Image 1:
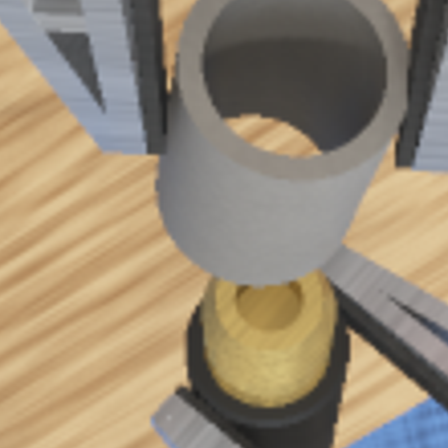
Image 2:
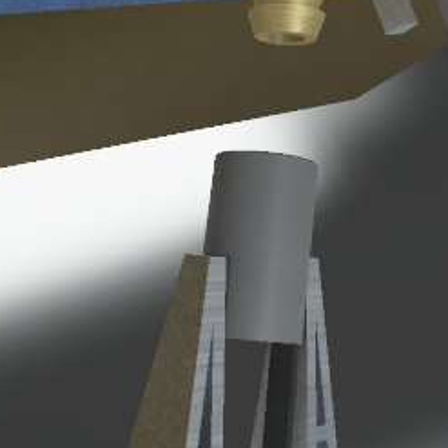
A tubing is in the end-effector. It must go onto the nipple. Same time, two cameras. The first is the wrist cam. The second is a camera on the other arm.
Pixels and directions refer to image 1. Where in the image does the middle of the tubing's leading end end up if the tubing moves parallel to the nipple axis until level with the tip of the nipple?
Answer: [255, 259]
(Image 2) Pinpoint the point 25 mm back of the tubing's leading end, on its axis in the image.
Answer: [249, 321]
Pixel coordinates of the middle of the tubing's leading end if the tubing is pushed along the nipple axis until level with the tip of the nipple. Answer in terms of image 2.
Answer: [272, 42]
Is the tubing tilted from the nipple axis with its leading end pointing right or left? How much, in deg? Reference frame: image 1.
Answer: Left, 6°
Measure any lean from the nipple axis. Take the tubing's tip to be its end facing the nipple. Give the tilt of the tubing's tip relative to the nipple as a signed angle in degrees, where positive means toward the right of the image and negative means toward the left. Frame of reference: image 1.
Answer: -6°
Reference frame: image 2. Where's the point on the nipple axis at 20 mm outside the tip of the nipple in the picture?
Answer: [279, 162]
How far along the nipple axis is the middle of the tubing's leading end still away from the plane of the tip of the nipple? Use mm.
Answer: 19.5 mm
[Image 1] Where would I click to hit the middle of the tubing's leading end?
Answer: [255, 190]
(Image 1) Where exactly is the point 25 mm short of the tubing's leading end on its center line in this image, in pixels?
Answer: [291, 80]
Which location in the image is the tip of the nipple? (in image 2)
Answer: [285, 38]
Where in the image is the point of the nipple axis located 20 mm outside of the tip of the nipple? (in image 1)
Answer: [271, 233]
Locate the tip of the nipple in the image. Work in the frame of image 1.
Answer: [269, 299]
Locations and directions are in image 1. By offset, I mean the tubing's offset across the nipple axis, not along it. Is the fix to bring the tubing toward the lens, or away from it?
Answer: Toward the lens, 3.8 mm.
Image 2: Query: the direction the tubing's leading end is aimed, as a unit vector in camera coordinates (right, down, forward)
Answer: [0.09, -0.96, 0.28]
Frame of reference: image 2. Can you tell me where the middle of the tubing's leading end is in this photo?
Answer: [266, 160]
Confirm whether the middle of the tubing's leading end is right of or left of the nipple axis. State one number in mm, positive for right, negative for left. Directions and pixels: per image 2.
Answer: -2.0
